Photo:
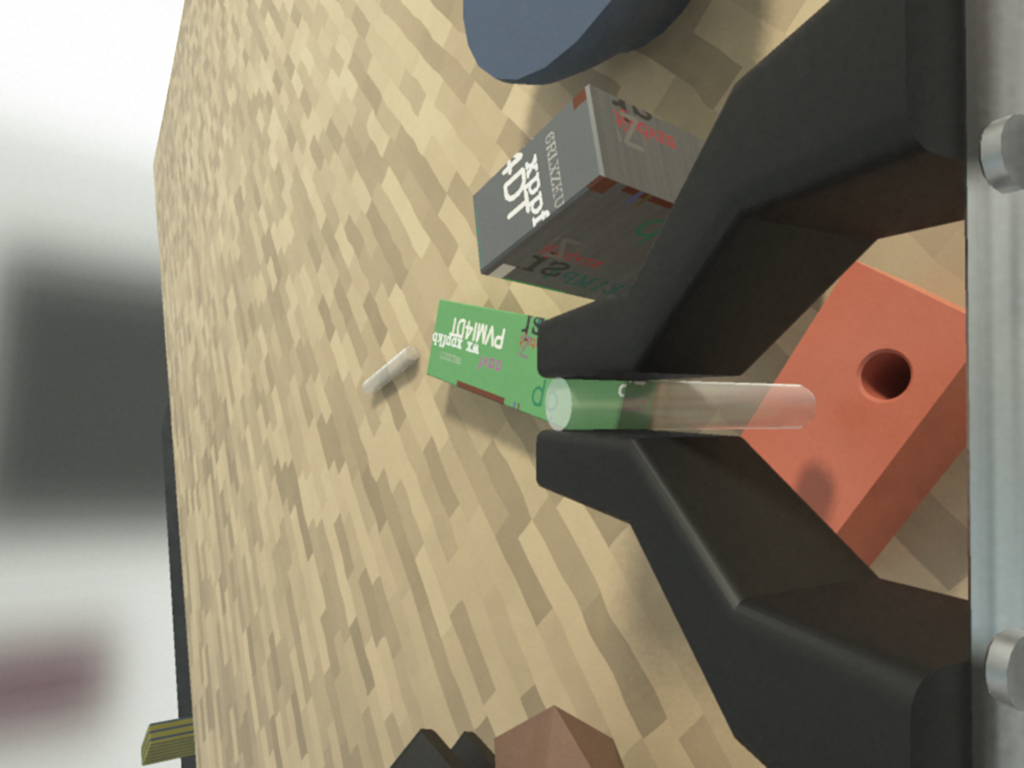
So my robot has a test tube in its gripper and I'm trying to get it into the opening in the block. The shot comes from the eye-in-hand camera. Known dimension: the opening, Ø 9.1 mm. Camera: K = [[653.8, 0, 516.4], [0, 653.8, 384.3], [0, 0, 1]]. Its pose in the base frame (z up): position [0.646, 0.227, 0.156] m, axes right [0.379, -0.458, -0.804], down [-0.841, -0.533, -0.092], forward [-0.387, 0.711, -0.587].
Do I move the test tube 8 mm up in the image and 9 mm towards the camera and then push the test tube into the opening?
Not yet. Swing the test tube's tail end 6 degrees up in the image and 10 degrees towards the camera, pivoting on its tip. Then make that move, and guide it straight in.

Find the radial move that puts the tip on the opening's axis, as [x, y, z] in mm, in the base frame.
[11.4, -5.0, 0.0]

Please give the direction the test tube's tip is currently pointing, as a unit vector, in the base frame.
[0.15, -0.12, -0.98]

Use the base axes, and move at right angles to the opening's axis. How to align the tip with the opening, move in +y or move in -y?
-y

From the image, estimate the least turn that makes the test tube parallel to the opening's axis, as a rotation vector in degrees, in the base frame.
[7, 9, 0]

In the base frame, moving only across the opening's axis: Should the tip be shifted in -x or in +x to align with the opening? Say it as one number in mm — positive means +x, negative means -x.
11
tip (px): (799, 406)
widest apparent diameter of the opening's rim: 51 px
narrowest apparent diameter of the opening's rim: 47 px
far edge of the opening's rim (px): (859, 372)
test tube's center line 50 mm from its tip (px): (575, 404)
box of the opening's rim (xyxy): [859, 352, 909, 399]
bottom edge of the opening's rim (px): (878, 399)
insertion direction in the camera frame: [0.80, 0.09, 0.59]
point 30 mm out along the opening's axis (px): (796, 357)
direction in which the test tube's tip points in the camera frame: [0.90, 0.02, 0.43]
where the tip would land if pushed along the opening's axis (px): (828, 410)
